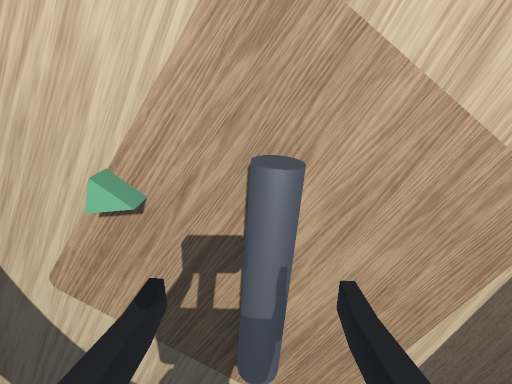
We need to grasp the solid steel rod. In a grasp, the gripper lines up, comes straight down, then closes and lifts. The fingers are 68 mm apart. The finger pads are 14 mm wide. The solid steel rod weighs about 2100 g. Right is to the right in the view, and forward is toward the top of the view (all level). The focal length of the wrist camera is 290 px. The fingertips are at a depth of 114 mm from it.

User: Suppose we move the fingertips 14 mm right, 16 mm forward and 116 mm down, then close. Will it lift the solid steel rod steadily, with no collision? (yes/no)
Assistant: no

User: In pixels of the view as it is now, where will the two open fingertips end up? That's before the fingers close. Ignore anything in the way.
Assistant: (230, 170) and (321, 171)

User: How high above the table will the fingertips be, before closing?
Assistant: 20 mm

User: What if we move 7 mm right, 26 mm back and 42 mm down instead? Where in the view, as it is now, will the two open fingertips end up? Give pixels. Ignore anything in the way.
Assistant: (207, 279) and (328, 281)

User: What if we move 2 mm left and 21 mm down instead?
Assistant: (175, 261) and (322, 263)
